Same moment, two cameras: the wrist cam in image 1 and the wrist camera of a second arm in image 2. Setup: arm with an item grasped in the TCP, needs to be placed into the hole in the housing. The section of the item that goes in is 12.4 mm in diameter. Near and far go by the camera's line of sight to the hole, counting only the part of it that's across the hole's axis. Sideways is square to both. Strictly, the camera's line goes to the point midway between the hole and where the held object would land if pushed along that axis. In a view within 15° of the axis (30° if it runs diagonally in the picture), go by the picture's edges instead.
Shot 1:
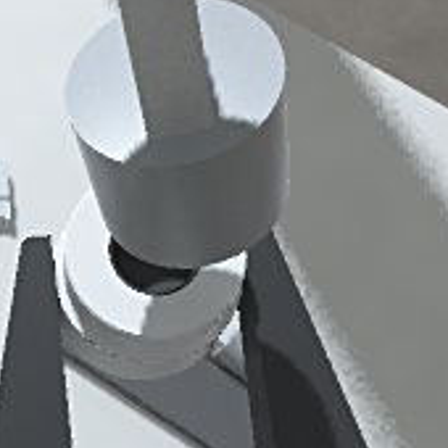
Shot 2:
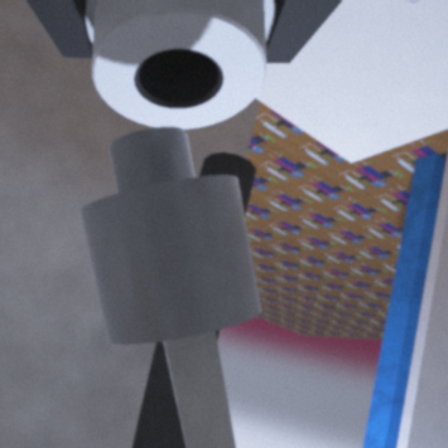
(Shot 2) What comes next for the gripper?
Tilt the item's rear end 12 deg left and 17 deg towards the camera, pivoting on its tip. Shift the item 0.48 cm right and 0.07 cm away from the camera. Then push it straight in.
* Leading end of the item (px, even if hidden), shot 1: (199, 226)
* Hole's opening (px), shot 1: (156, 249)
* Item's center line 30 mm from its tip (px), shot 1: (171, 73)
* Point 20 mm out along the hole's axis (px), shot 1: (172, 200)
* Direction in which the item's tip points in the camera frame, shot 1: [0.21, 0.44, 0.87]
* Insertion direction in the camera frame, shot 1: [-0.03, 0.20, 0.98]
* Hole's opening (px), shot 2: (178, 81)
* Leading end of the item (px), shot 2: (147, 139)
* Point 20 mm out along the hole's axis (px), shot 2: (177, 197)
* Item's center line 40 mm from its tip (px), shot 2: (196, 386)
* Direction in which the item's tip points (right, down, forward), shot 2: [-0.20, -0.98, -0.09]
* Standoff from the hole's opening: 1.08 cm
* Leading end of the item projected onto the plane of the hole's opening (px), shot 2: (148, 78)
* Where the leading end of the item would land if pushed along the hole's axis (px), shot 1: (188, 251)
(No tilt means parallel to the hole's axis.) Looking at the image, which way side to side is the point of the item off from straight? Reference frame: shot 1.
Right
